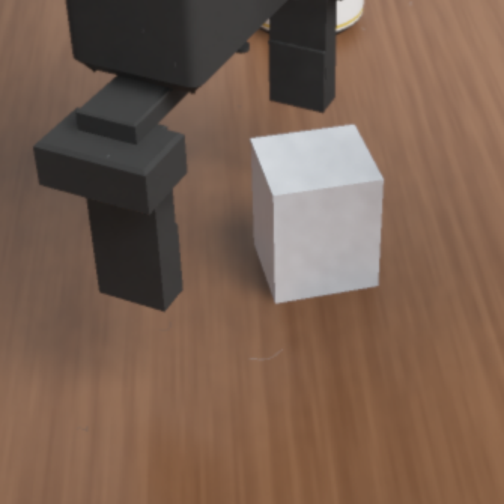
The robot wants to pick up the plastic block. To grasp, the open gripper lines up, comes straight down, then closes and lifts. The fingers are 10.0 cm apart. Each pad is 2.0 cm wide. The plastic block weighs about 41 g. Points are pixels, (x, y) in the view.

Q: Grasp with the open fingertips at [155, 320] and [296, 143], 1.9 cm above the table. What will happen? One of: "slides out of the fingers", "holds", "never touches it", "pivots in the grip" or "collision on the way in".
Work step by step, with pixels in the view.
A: Way in: clear.
The fingers overlap it by 2.4 cm from their tips.
They meet a corner or a slope.
That's too steep for friction to hold.
Answer: slides out of the fingers
